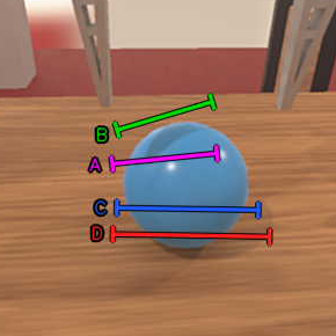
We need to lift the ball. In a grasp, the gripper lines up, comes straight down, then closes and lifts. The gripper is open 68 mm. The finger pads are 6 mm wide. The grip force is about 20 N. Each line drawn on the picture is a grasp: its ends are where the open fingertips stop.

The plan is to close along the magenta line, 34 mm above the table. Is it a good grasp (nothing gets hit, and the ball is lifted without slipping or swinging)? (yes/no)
no
